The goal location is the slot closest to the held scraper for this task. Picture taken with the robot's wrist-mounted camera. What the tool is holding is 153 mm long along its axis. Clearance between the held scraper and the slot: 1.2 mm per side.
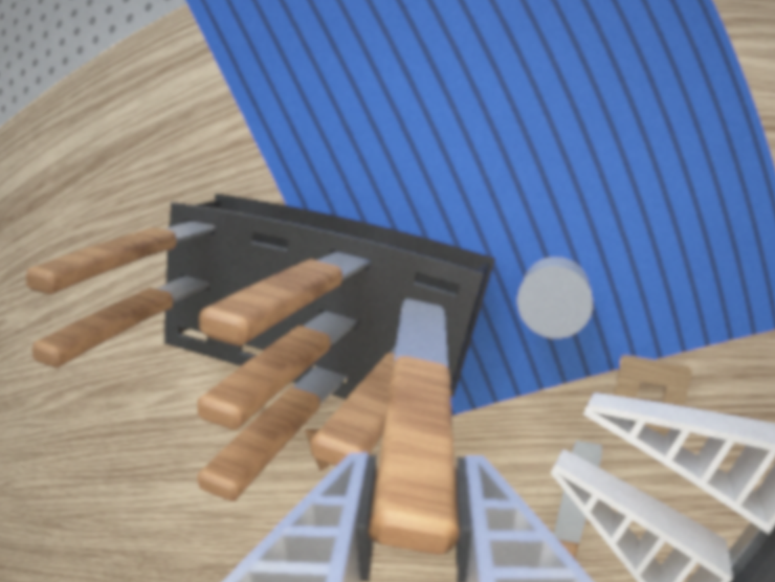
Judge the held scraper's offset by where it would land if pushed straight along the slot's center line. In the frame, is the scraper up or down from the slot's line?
It's down from the line in the frame.

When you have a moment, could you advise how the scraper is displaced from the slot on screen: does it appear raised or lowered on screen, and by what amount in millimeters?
Lowered, 5.8 mm

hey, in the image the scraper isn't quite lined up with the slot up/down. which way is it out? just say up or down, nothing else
down

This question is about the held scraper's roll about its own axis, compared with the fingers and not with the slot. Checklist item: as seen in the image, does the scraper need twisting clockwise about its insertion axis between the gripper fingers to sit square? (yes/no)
No

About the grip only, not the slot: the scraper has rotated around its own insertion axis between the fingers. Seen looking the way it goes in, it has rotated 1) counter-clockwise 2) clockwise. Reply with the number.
2

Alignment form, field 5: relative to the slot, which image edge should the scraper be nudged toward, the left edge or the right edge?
Right edge

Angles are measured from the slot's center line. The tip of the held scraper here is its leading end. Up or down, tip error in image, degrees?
Up 3°

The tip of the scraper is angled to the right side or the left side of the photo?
It is angled to the left side.

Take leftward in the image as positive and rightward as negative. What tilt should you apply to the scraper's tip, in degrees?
-13°

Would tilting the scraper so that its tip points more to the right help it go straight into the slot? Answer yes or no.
yes
